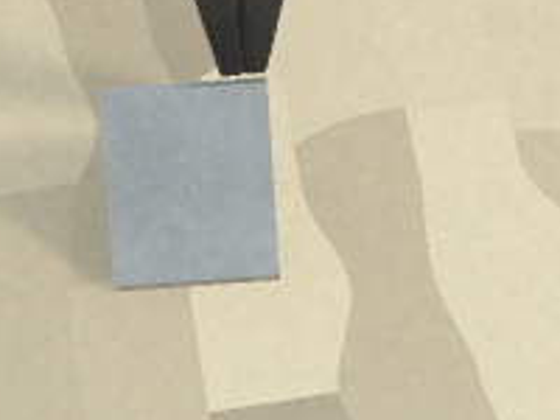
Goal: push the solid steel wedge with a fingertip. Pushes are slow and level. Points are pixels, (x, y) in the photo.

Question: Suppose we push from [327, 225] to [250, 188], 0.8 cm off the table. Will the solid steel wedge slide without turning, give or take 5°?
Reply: No
